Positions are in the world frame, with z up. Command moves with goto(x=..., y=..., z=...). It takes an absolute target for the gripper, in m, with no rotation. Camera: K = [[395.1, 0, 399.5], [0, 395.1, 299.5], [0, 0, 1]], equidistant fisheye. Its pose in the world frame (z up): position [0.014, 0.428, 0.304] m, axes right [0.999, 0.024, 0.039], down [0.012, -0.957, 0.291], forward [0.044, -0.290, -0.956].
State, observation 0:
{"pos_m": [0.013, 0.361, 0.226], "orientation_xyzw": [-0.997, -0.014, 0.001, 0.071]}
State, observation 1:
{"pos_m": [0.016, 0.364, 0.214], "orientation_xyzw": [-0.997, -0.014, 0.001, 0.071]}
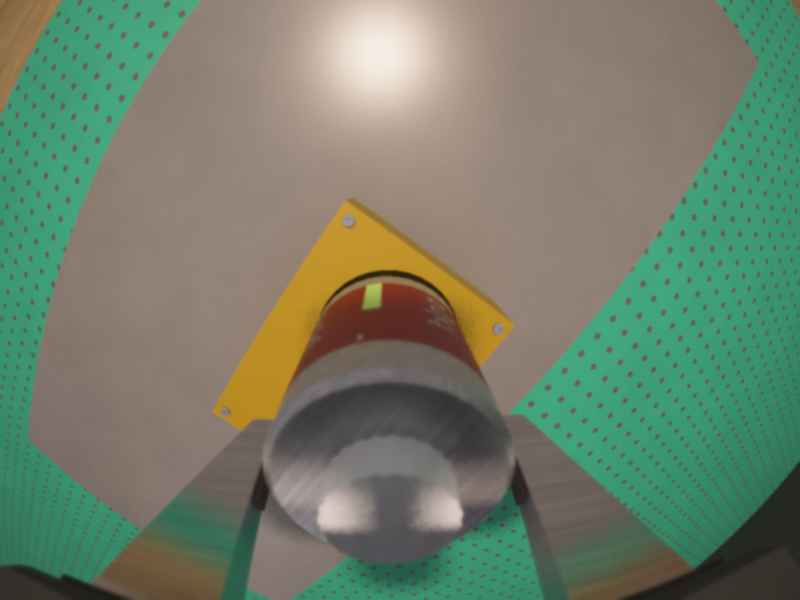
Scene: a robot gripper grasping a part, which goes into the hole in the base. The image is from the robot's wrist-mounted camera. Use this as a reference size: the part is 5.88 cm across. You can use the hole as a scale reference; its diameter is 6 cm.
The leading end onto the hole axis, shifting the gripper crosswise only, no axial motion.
goto(x=0.016, y=0.364, z=0.214)
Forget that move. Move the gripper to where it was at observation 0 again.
goto(x=0.013, y=0.361, z=0.226)
